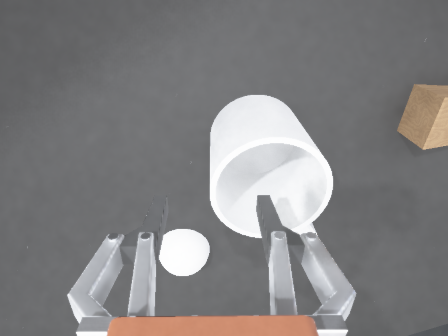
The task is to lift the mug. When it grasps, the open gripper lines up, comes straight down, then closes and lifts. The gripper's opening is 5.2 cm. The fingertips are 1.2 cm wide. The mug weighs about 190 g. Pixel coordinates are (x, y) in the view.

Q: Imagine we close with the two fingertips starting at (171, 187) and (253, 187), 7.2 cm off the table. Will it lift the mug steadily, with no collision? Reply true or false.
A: true
